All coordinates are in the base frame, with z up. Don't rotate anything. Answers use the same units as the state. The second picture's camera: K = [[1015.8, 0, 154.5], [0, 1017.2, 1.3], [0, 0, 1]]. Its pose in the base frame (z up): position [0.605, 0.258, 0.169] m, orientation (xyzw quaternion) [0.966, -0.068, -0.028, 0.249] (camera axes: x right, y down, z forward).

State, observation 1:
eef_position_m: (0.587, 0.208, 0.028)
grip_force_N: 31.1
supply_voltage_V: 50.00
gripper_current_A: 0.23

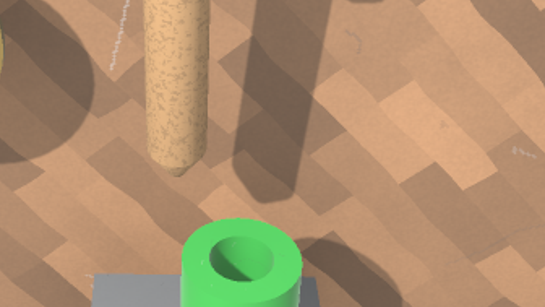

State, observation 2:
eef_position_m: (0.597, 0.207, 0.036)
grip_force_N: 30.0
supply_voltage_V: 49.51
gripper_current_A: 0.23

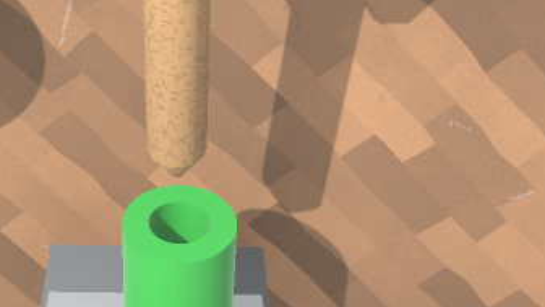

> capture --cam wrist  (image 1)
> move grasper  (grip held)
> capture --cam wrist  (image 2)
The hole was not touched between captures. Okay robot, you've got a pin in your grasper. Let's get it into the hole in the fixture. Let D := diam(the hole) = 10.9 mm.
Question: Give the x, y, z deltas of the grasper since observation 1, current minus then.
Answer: (0.010, -0.001, 0.008)

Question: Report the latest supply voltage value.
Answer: 49.51 V

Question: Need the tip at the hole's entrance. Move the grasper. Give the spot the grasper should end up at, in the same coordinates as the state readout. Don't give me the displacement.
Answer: (0.596, 0.196, 0.037)
